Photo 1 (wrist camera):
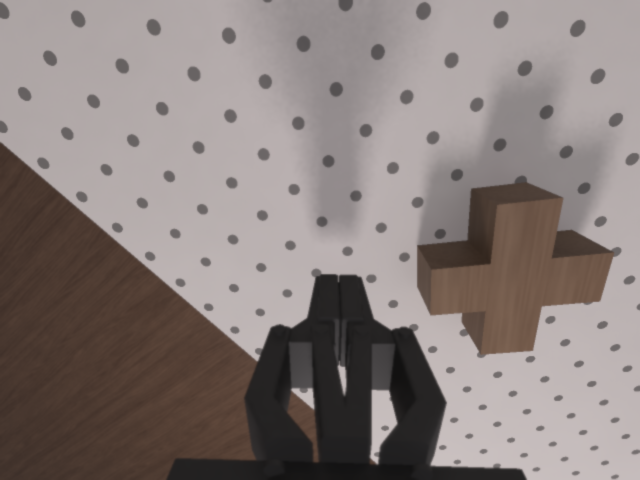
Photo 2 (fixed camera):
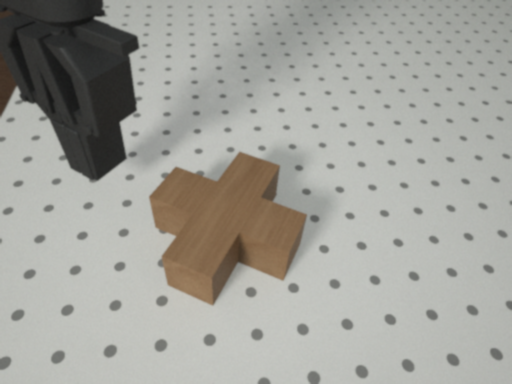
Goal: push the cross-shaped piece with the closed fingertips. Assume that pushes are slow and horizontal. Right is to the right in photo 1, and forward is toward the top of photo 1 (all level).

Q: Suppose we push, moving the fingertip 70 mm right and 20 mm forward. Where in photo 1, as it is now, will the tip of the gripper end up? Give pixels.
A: (491, 263)

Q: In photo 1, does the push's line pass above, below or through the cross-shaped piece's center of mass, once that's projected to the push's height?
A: Above it

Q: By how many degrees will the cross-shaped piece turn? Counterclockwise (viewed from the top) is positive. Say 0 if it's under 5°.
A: -11

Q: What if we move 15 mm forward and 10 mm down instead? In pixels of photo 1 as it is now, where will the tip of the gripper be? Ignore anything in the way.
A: (338, 260)

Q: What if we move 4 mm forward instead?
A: (338, 288)
